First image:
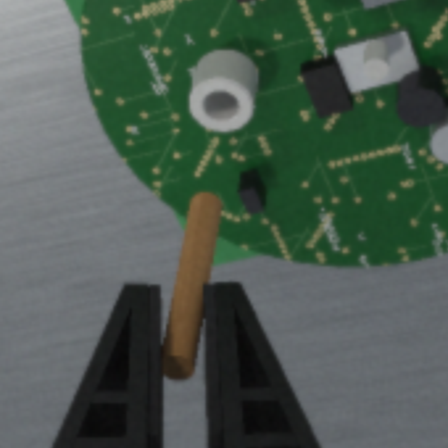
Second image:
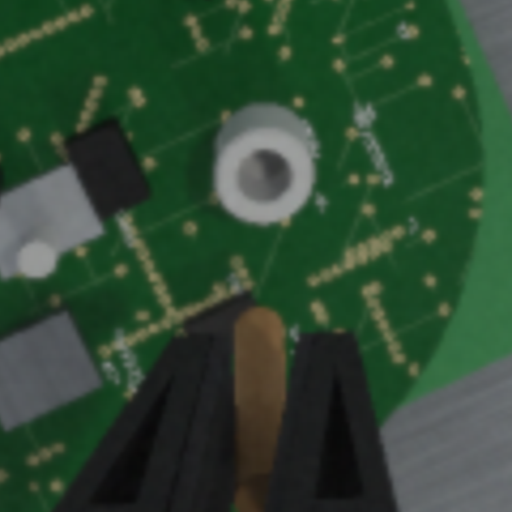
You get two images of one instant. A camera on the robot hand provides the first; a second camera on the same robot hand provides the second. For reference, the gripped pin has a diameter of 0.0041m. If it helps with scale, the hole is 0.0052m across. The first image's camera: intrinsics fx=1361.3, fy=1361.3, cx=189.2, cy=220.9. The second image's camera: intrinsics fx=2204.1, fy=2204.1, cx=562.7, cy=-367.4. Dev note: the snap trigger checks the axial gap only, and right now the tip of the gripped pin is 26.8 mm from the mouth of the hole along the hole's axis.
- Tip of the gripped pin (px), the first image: x=206, y=204
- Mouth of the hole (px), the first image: x=221, y=106
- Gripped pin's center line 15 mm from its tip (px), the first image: x=192, y=284
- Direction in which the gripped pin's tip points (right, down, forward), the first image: [0.12, -0.64, 0.76]
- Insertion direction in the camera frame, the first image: [0.12, -0.64, 0.76]
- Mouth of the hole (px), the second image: x=264, y=177
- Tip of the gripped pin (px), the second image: x=258, y=330
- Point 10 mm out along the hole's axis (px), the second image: x=265, y=215
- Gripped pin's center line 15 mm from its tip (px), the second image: x=261, y=411
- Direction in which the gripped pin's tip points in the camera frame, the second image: [-0.15, -0.10, 0.98]
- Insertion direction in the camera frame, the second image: [-0.15, -0.10, 0.98]
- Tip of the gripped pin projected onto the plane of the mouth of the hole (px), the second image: x=255, y=214
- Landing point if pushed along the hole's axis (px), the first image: x=228, y=86

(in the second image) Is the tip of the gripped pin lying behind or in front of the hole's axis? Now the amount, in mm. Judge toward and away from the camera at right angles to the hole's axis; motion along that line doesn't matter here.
Behind, 3.6 mm

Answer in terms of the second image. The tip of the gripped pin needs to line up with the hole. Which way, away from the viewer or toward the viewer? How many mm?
Toward, 3.6 mm

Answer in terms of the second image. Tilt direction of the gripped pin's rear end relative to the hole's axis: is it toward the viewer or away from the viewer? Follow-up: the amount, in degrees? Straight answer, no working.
0 deg

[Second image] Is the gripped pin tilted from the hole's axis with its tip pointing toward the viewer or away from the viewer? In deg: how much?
0 deg
